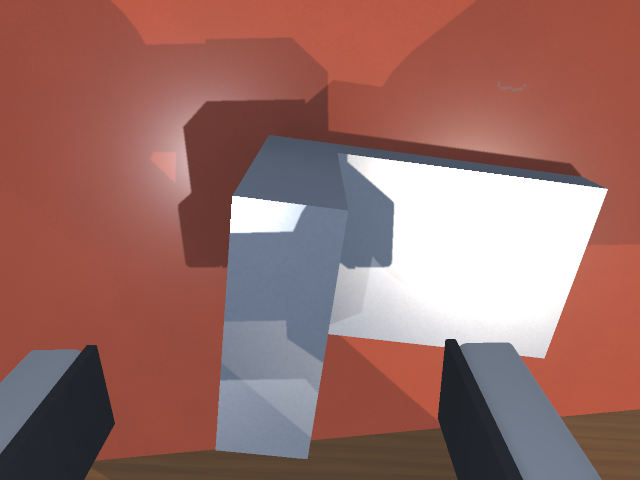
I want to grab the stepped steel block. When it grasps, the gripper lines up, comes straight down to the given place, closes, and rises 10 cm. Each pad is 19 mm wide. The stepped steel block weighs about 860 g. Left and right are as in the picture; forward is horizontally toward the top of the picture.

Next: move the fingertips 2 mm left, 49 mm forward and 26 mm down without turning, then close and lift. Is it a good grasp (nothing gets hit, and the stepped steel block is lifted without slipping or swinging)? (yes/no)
no
